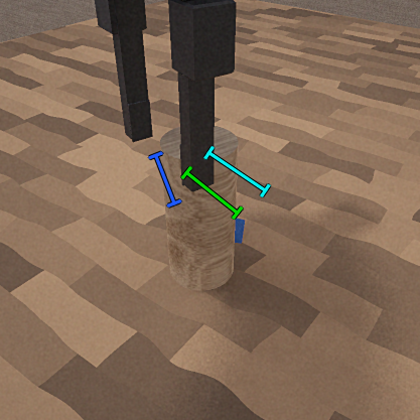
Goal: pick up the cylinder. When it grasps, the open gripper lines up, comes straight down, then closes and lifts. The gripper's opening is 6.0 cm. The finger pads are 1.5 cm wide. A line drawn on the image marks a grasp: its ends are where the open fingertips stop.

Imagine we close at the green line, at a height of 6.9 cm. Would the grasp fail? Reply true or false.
false
